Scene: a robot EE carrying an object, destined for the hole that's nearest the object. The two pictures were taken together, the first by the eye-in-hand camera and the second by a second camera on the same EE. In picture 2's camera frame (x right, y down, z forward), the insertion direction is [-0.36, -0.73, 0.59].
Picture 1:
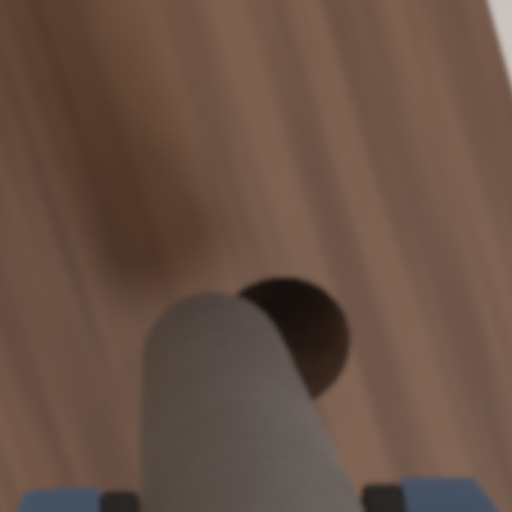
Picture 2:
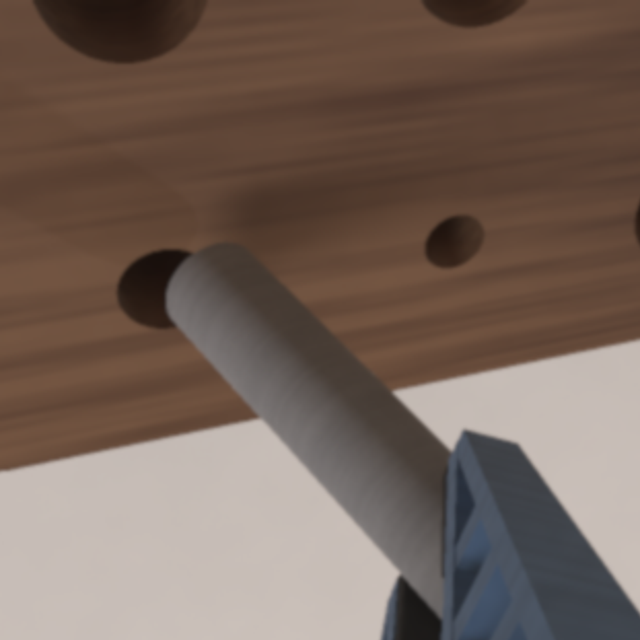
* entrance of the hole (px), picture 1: (281, 343)
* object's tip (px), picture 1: (214, 368)
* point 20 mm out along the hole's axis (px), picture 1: (320, 458)
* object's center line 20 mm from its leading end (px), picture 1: (225, 419)
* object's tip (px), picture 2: (212, 287)
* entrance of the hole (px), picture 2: (167, 290)
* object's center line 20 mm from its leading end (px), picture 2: (299, 378)
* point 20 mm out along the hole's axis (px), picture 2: (199, 387)
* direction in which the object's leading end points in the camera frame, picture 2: [-0.63, -0.63, 0.46]
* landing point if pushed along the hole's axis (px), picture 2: (197, 245)
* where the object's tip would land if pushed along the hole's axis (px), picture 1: (202, 320)

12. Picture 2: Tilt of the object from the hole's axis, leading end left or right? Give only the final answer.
left

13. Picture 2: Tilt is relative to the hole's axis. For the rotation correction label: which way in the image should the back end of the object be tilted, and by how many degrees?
Left, 17.6°

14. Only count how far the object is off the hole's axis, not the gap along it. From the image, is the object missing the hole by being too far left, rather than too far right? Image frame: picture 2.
No

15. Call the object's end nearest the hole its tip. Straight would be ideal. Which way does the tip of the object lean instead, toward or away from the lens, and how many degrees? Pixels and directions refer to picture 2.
Toward the lens, 4.0°

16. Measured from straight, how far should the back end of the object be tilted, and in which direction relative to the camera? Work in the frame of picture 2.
4.0°, toward the camera

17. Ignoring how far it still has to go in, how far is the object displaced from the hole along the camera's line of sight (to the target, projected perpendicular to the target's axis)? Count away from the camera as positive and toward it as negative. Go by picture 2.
-5.8 mm
